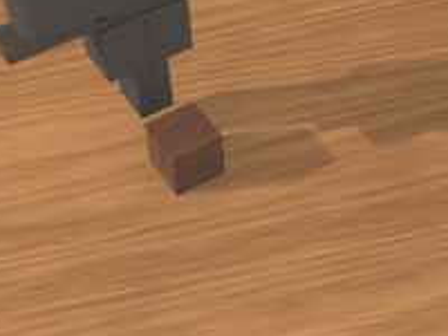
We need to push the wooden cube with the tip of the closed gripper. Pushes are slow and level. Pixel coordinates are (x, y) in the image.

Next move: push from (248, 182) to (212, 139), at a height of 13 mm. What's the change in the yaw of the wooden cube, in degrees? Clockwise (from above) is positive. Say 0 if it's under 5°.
-33
